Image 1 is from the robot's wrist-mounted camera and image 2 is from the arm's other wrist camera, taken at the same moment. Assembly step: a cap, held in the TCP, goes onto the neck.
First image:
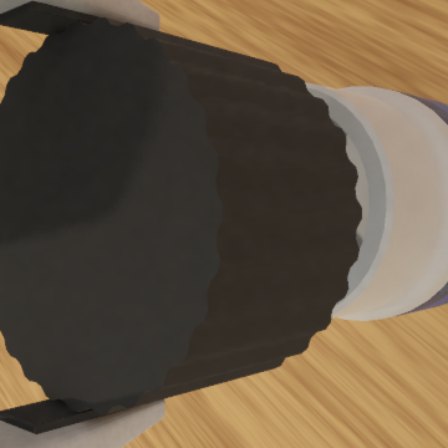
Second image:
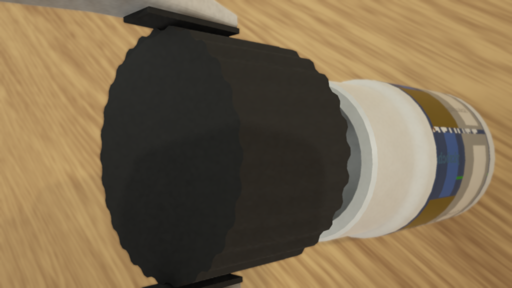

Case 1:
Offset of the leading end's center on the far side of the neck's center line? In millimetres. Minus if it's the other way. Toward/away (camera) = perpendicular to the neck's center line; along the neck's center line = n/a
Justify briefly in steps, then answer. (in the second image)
The second image: leading end at (262, 153), neck at (303, 160)
The first image: leading end at (220, 215), neck at (279, 202)
Let g be the gap along the axis, d the offset away from the second image's camera, and s the offset downward in the second image
s ≈ -1.7 mm
In the second image it looks 8.1 mm out along the axis: 0.64 g + 0.77 d + 0.01 s = 8.1
In the first image it looks 7.8 mm out along the axis: 0.6 g - 0.8 d + 0.03 s = 7.8
Solving: g = 12.9 mm, d = -0.2 mm
Answer: -0.2
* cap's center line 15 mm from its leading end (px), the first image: (136, 214)
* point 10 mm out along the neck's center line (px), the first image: (235, 202)
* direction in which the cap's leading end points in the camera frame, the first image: [0.69, 0.02, 0.73]
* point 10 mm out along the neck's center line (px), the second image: (272, 161)
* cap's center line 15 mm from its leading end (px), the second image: (202, 154)
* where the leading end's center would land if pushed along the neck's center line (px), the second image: (304, 152)
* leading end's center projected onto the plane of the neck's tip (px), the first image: (279, 214)
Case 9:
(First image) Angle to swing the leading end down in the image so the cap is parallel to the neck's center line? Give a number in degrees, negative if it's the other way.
-1
